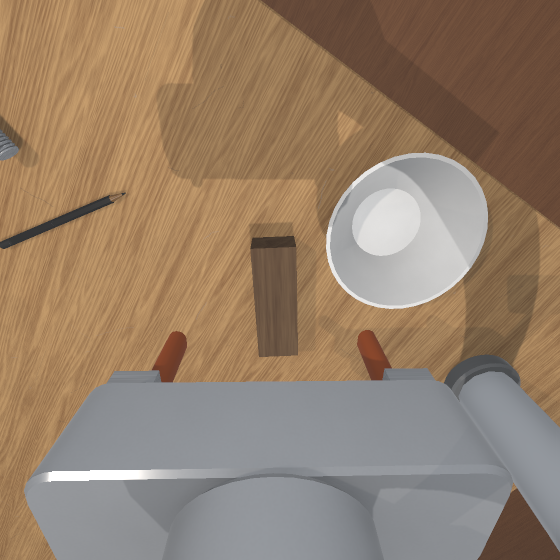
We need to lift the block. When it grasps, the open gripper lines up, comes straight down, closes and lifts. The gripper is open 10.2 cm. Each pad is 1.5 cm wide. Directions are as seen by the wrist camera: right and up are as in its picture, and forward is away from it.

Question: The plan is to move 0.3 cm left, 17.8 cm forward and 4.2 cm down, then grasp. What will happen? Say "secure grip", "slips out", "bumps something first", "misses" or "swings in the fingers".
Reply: secure grip

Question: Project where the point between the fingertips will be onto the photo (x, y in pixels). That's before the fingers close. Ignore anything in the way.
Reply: (273, 347)

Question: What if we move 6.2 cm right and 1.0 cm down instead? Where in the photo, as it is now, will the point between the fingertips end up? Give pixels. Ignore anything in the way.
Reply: (376, 357)

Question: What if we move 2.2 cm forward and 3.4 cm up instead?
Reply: (273, 282)
